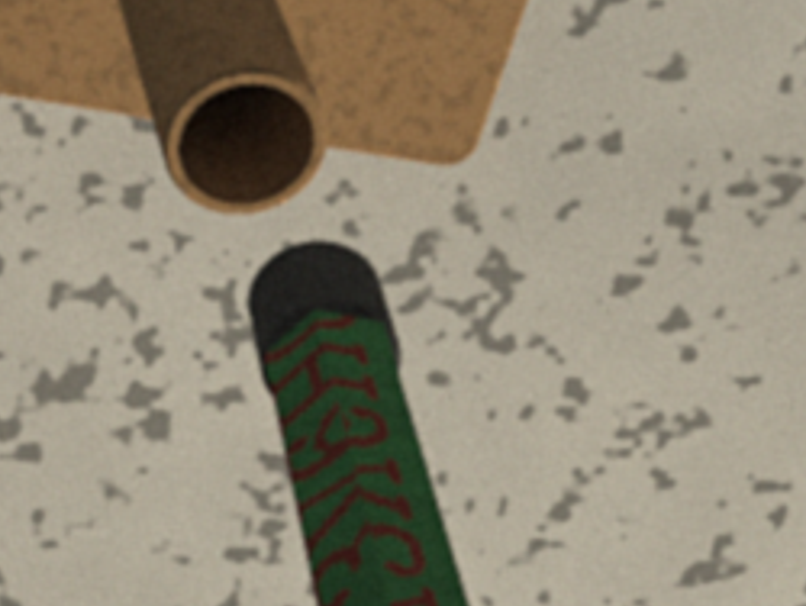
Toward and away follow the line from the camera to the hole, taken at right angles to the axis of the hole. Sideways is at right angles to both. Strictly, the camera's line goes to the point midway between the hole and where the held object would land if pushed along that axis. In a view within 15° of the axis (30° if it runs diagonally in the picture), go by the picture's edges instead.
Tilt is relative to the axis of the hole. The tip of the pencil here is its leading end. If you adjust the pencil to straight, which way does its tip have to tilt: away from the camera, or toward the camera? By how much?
Toward the camera, 2.9 degrees
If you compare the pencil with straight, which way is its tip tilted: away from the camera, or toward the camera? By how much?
Away from the camera, 2.9 degrees
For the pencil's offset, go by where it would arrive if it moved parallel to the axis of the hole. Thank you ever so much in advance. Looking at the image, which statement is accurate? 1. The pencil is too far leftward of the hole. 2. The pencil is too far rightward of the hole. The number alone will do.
2
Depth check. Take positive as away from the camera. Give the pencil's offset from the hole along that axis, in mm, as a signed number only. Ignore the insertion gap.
+4.3
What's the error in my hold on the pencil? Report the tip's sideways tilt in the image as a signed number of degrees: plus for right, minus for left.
2.8°
